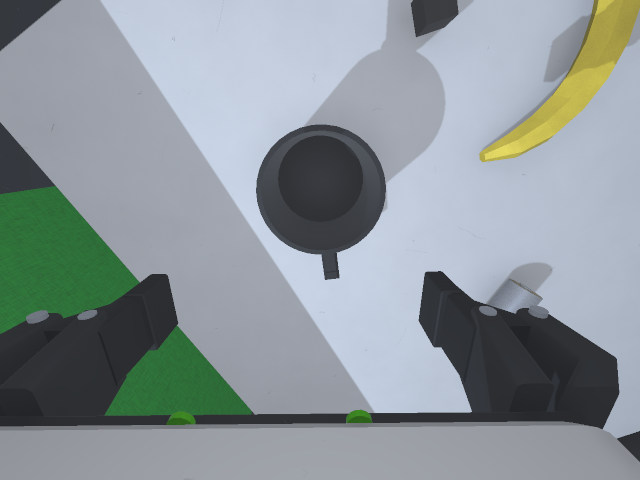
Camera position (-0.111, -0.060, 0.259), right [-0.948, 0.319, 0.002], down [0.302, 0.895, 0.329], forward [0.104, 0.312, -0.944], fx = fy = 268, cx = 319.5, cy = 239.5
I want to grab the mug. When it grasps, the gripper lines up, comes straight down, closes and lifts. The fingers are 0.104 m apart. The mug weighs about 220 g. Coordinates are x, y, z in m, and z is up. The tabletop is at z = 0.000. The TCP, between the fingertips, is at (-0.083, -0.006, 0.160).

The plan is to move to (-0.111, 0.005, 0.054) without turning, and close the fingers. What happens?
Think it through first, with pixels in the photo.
Open fingertips: (280, 230) and (410, 228)
Their height above the table: 0.054 m
Way in: a finger hits the mug at (272, 224).
Answer: A finger hits the mug on the way in.

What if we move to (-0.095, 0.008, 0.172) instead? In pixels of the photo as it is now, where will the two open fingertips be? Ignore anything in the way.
(201, 337) and (468, 334)

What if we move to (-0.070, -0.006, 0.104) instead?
(202, 256) and (368, 254)
